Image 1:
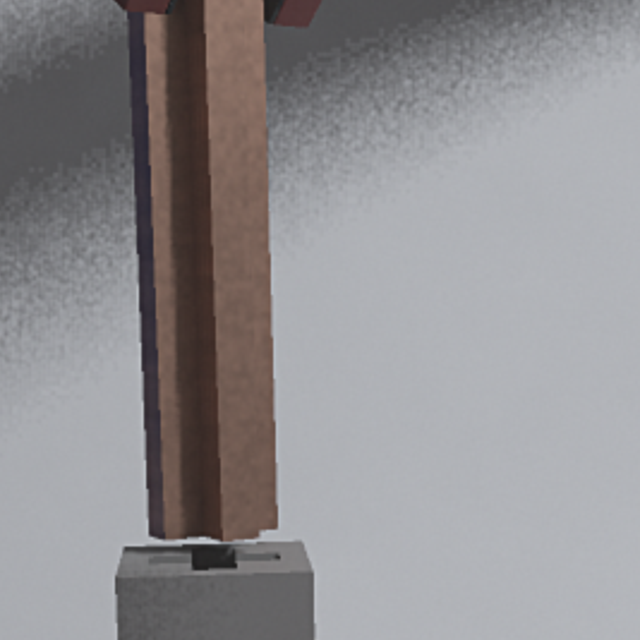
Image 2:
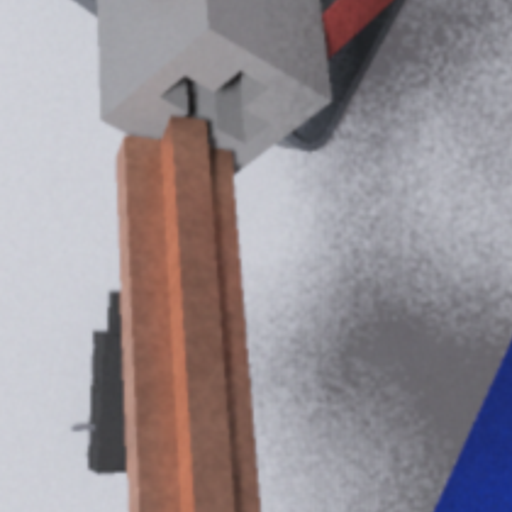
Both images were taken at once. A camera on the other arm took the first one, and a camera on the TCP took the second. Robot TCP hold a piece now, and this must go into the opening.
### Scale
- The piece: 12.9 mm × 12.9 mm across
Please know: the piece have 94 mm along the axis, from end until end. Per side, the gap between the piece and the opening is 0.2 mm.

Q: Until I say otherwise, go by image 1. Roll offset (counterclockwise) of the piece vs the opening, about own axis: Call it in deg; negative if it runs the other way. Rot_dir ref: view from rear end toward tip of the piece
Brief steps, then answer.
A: Across its tip, its midline runs from (156, 538) to (268, 526)
Matched to the opening, that would run from (151, 534) to (275, 530)
So it's rolled about 25° counterclockwise
Final answer: 25
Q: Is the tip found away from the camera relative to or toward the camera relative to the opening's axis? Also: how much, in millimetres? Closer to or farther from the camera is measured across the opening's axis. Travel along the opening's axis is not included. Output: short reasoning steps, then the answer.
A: Image 1: tip at (213, 532), opening at (213, 558)
Image 2: tip at (173, 154), opening at (215, 110)
Let g be the gap along the axis, d the offset away from image 1's camera, and s the offset to the right in image 1
s ≈ 0.1 mm
In image 1 it looks 2.7 mm out along the axis: 0.99 g + 0.16 d = 2.7
In image 2 it looks -5.3 mm across the axis (right is positive): -0.7 d - 0.71 s = -5.3
Solving: g = 1.5 mm, d = 7.5 mm
Final answer: Away, 7.5 mm
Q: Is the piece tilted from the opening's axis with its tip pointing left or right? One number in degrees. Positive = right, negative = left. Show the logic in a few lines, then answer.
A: Tip at (213, 532)
50 mm back along its center line: (196, 33)
If it were straight, that would be at (197, 33)
The difference has a component of 1.3 px left
At about 10.11 px/mm, that's 1.3 / 10.11 = 0.1 mm
Its rear end leans asin(0.1 / 50) = 0° that way
Final answer: 0
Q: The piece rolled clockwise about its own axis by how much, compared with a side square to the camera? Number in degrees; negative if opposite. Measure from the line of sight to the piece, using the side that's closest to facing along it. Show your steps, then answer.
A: Across its tip, its midline runs from (156, 538) to (268, 526)
Square to the camera, that would run from (151, 534) to (275, 530)
So it's rolled about 25° counterclockwise
Final answer: -25
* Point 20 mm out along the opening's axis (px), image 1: (207, 356)
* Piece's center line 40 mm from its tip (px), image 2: (191, 449)
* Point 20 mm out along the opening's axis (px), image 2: (226, 250)
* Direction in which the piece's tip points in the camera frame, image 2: [-0.06, -0.85, 0.53]
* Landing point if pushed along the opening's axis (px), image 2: (173, 144)
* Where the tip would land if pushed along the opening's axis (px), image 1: (214, 546)
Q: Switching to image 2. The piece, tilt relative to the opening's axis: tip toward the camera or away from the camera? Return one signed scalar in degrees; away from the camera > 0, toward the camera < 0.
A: 0
